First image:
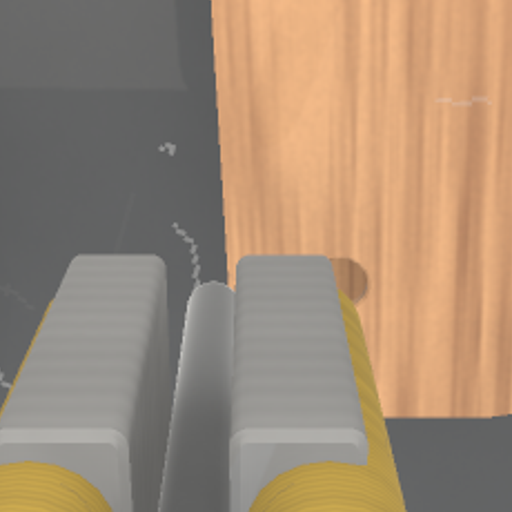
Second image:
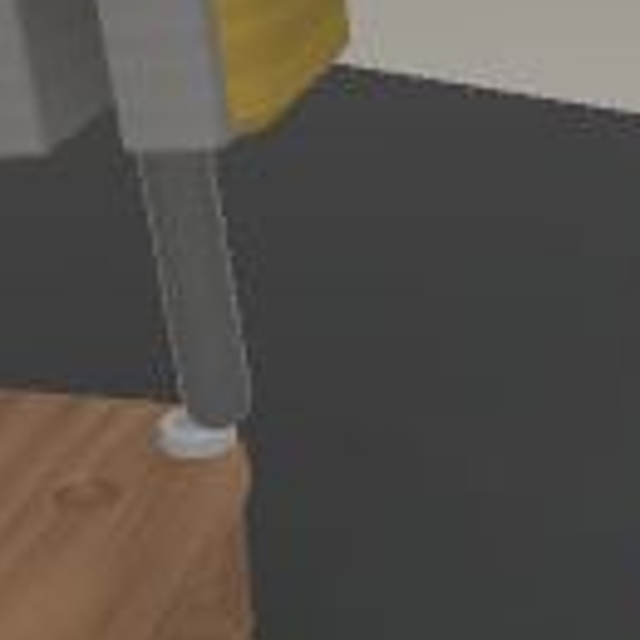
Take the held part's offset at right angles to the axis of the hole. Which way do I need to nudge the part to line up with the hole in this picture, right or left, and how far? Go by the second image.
Left, 10.3 mm

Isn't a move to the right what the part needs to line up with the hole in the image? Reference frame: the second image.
No

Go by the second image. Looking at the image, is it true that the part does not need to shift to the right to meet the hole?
Yes

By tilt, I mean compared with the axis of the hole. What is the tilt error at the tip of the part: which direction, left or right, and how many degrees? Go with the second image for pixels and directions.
Right, 4°

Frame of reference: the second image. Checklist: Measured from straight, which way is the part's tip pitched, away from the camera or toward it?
The tip is pitched 3° toward the camera.

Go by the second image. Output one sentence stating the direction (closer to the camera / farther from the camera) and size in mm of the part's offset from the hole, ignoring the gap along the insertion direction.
The part is 5.8 mm closer to the camera.

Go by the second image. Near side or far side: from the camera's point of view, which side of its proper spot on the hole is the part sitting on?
Near side
